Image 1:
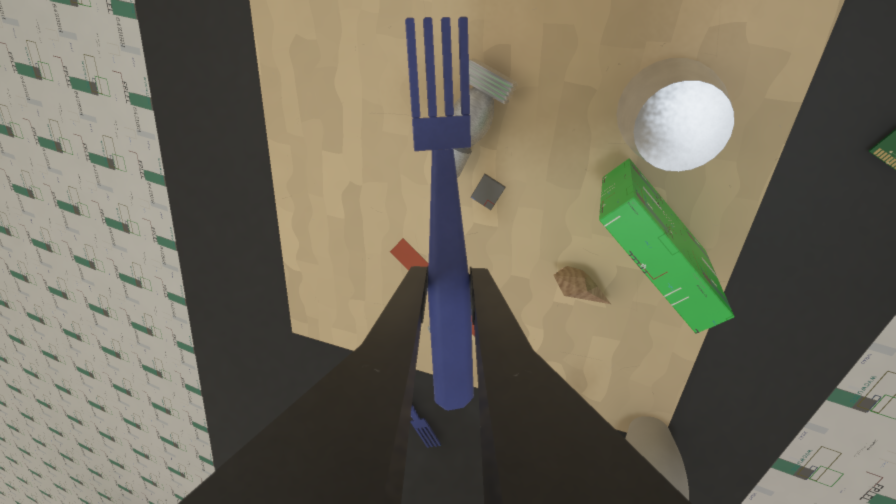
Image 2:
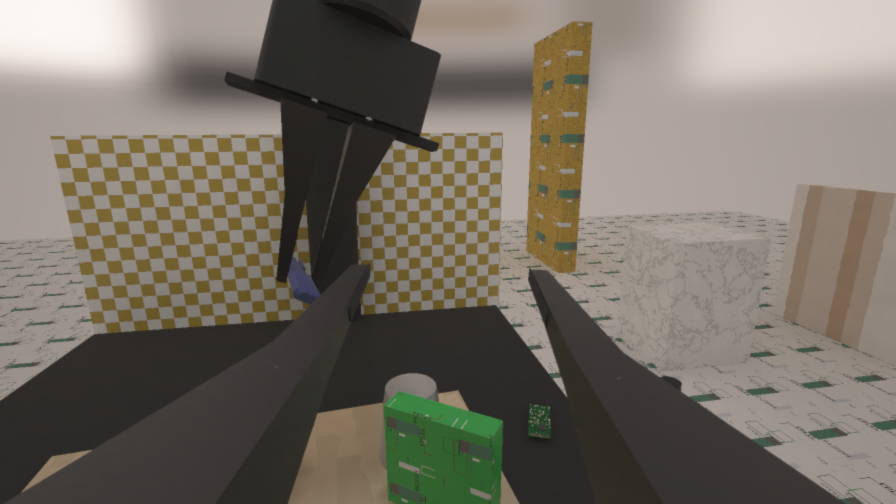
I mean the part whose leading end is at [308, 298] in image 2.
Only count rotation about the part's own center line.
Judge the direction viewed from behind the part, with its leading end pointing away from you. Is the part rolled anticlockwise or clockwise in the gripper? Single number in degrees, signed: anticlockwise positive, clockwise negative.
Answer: 14
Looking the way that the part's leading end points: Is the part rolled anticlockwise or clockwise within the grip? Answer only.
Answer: anticlockwise
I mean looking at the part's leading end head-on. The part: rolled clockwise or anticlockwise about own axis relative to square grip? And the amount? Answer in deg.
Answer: 14° clockwise
